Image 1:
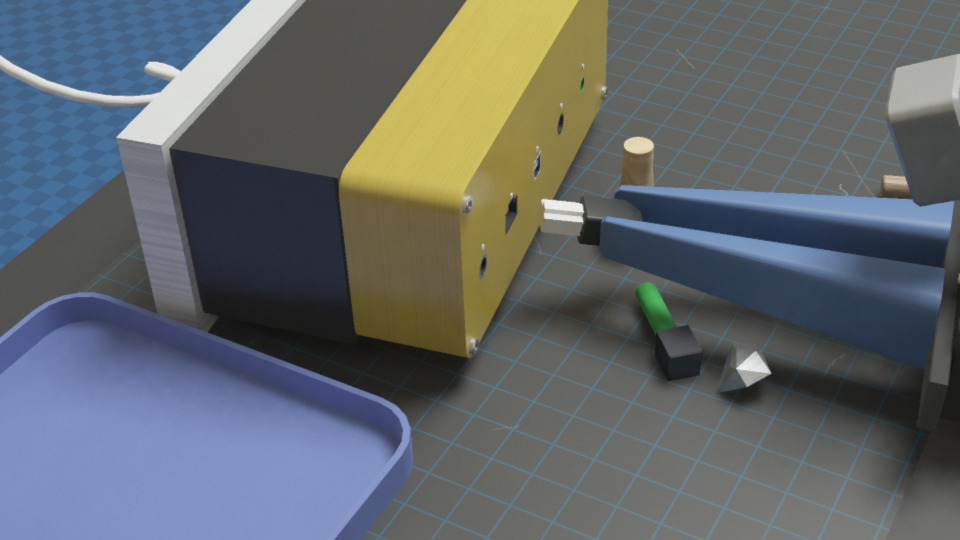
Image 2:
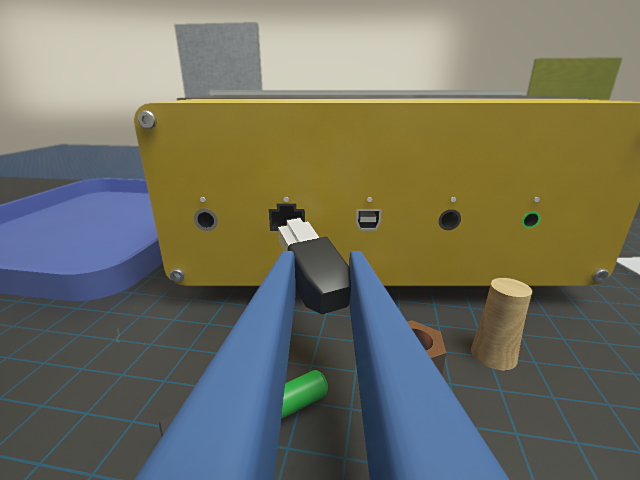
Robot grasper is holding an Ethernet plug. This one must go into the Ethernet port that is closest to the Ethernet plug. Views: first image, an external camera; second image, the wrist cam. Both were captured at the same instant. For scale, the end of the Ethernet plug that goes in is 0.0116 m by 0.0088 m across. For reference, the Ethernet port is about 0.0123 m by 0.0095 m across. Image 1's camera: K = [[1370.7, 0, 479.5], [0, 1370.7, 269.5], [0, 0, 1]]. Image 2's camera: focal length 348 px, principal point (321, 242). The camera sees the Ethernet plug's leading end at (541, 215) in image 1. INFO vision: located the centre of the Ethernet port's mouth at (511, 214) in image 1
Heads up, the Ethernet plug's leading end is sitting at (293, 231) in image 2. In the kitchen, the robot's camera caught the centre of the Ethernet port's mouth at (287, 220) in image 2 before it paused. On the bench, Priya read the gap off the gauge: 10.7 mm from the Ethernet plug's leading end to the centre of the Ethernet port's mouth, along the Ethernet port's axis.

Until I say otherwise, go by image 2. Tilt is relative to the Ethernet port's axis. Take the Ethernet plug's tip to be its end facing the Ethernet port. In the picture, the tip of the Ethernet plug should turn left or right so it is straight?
right
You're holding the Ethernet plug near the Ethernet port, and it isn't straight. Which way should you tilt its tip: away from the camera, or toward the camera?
away
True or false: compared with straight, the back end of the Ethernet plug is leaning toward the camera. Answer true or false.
false
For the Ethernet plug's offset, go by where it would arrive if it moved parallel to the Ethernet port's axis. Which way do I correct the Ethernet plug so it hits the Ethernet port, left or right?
left
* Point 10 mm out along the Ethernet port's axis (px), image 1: (536, 218)
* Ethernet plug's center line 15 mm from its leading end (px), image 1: (579, 219)
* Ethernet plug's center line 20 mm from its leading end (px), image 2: (312, 263)
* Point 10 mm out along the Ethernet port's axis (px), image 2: (284, 229)
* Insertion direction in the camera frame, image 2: [0.00, -0.41, 0.91]
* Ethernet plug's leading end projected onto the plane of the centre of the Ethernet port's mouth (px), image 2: (295, 221)
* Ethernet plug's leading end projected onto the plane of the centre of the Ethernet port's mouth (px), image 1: (514, 210)
